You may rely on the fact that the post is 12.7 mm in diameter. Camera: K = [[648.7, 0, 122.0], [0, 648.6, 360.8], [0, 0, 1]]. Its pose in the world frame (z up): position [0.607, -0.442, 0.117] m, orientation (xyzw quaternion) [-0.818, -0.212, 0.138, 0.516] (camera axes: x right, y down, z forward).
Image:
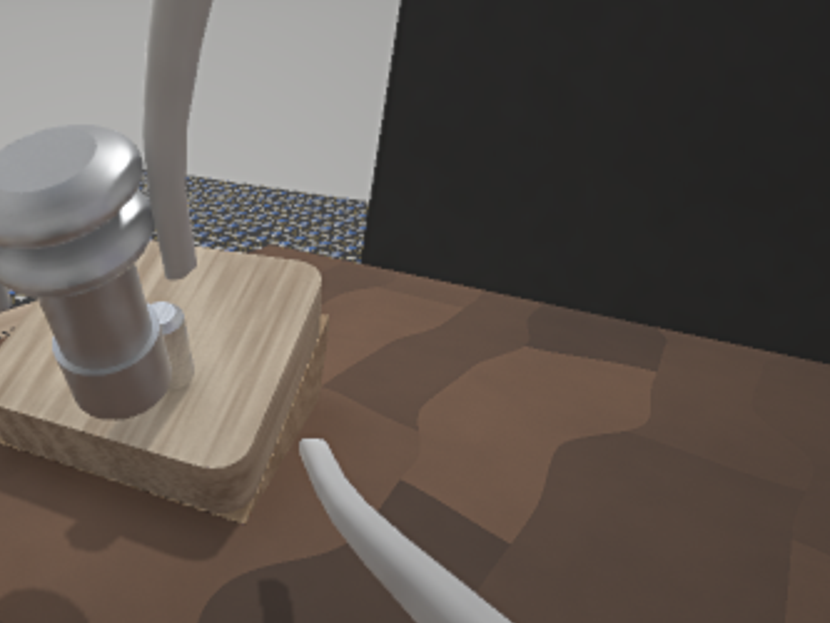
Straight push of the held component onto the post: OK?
Not yet. Move the held component 13 mm right and 25 mm away from the camera. Then push it straight on.
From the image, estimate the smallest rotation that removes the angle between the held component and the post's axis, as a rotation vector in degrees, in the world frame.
[-2, 1, 0]
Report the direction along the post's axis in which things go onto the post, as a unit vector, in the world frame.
[0.00, 0.41, -0.91]
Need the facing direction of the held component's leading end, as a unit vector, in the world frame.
[0.01, 0.43, -0.90]
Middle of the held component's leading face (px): (121, 379)
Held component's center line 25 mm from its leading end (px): (93, 301)
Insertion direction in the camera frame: [0.21, 0.67, 0.71]
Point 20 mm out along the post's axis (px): (145, 253)
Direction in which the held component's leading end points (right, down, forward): [0.23, 0.65, 0.72]
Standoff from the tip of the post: 6 mm
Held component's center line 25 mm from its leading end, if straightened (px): (96, 298)
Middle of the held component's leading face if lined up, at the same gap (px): (155, 295)
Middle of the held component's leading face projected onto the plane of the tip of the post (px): (127, 396)
